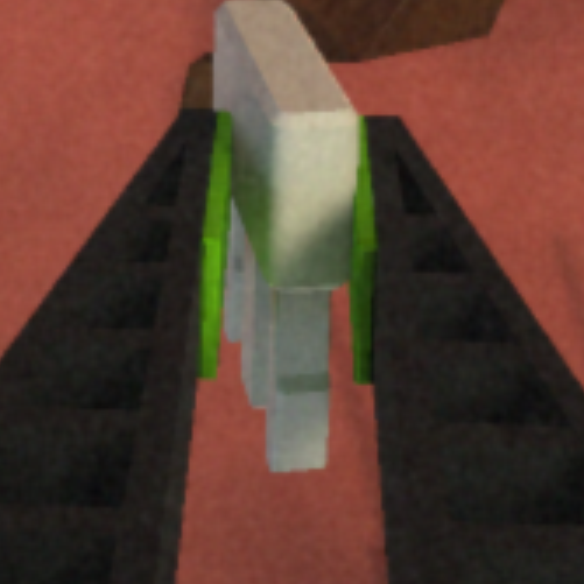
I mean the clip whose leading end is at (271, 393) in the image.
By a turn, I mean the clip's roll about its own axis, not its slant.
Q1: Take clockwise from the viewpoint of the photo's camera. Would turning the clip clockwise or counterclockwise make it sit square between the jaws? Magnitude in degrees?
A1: 12.7 degrees clockwise

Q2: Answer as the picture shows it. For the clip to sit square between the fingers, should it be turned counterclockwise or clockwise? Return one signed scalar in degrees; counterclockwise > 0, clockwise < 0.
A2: -12.7

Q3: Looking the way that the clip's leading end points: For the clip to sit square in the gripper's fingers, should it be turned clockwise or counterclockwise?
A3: clockwise
